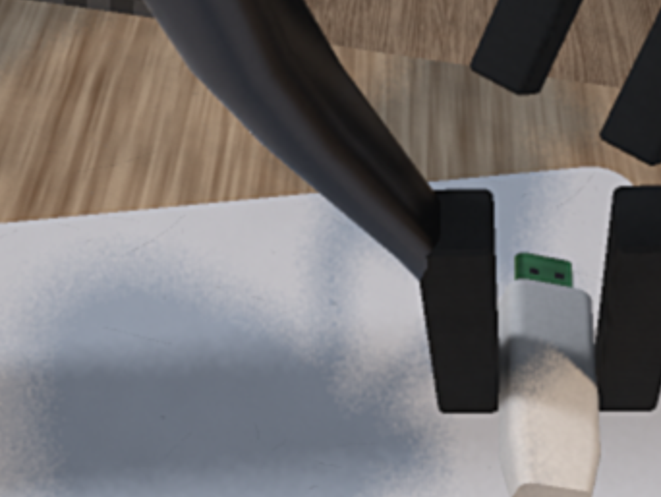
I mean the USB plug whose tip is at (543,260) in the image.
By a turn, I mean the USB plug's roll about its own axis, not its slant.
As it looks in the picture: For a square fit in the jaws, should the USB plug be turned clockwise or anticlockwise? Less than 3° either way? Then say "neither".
anticlockwise
